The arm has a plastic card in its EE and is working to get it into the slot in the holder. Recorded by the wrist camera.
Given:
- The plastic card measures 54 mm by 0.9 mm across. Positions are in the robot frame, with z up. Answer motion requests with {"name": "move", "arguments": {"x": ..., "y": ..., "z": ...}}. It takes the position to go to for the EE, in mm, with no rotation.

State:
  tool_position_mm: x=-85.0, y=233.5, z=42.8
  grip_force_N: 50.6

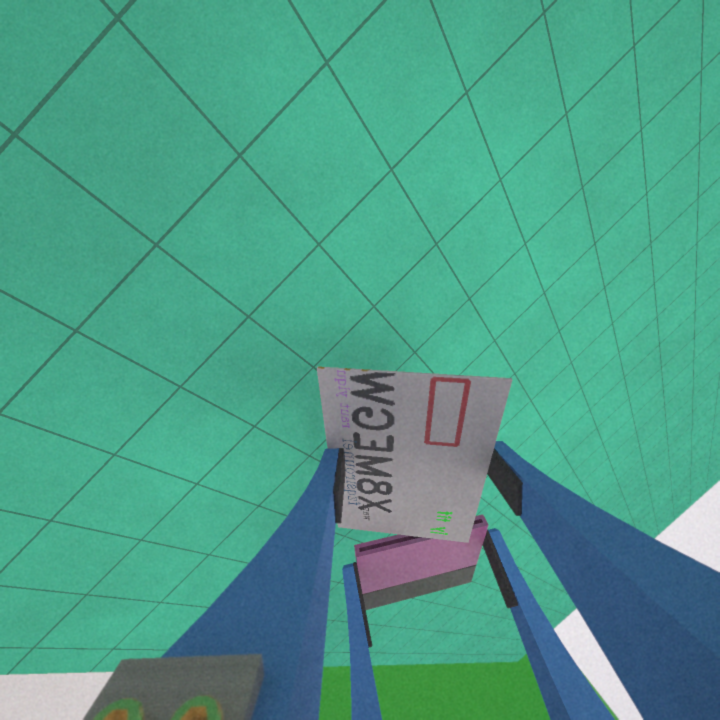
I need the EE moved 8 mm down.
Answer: {"name": "move", "arguments": {"x": -85.0, "y": 233.5, "z": 34.8}}
